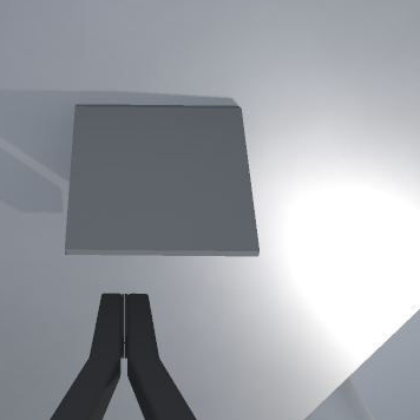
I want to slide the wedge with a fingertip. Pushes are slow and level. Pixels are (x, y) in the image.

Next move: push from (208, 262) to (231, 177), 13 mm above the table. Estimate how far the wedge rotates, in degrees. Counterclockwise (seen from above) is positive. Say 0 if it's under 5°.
29
